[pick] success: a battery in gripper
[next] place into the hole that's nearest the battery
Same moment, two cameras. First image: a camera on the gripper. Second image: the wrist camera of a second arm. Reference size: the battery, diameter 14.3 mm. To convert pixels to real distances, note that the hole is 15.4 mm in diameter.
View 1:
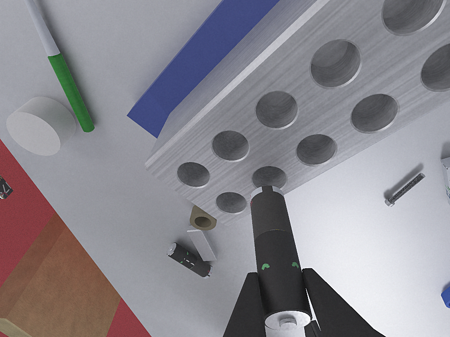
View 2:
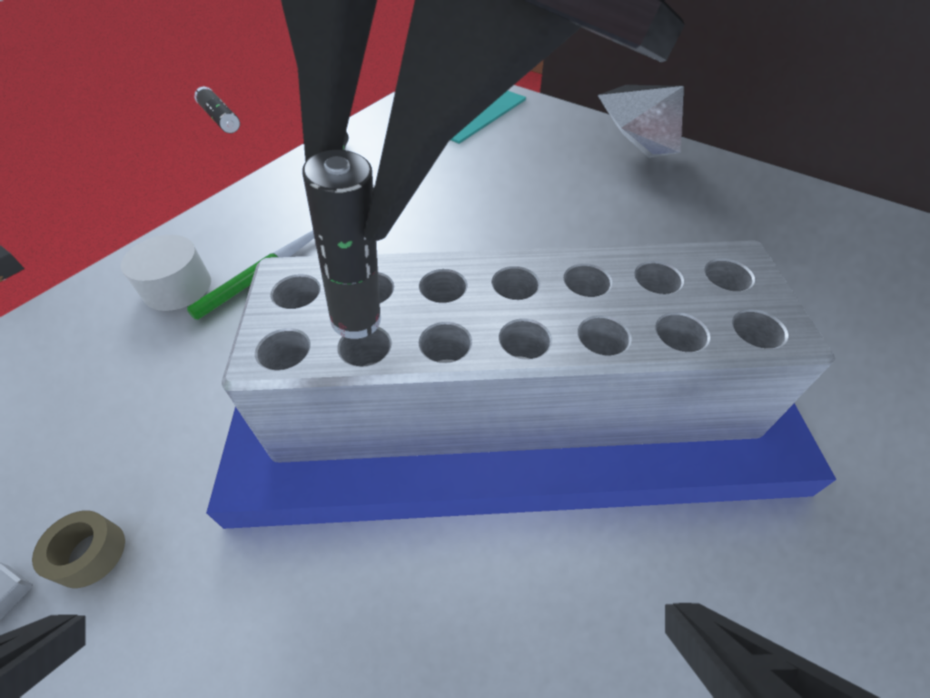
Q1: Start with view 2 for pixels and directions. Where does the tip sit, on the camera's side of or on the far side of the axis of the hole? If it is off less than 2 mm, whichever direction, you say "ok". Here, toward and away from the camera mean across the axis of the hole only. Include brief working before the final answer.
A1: View 2: tip at [355, 319], hole at [364, 345]
View 1: tip at [266, 197], hole at [269, 180]
Let g be the gap along the axis, d the offset away from view 2's camera, and s the offset to the right in view 2
s ≈ -0.7 mm
In view 2 it looks 7.8 mm out along the axis: 0.65 g + 0.76 d = 7.8
In view 1 it looks 7.3 mm out along the axis: 0.68 g - 0.42 d - 0.6 s = 7.3
Solving: g = 10.8 mm, d = 1.1 mm
=> ok

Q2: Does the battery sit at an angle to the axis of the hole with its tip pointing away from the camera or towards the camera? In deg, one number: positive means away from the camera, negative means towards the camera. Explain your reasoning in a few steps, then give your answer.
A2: Tip at [355, 319]
50 mm back along its center line: [337, 168]
If it were straight, that would be at [314, 159]
The difference has a component of 11.4 px towards the camera
At about 2.61 px/mm, that's 11.4 / 2.61 = 4.4 mm
Its back end leans asin(4.4 / 50) = 5° that way, so its tip points away from the camera
=> 5

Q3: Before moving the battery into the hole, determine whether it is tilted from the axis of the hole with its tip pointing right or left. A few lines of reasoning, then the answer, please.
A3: Tip at [355, 319]
50 mm back along its center line: [337, 168]
If it were straight, that would be at [314, 159]
The difference has a component of 19.5 px right
At about 4.9 px/mm, that's 19.5 / 4.9 = 4.0 mm
Its back end leans asin(4.0 / 50) = 5° that way, so its tip points left
=> Left
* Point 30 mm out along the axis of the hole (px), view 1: [270, 234]
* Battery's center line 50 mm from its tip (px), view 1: [287, 321]
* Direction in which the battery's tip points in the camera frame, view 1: [-0.01, -0.63, 0.78]
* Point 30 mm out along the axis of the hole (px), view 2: [346, 271]
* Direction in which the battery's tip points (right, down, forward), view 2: [-0.10, 0.57, 0.81]
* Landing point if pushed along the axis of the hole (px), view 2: [361, 343]
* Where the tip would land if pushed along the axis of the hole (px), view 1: [266, 179]

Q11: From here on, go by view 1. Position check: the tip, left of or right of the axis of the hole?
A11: Left

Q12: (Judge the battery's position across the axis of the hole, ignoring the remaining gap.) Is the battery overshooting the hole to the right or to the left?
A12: left
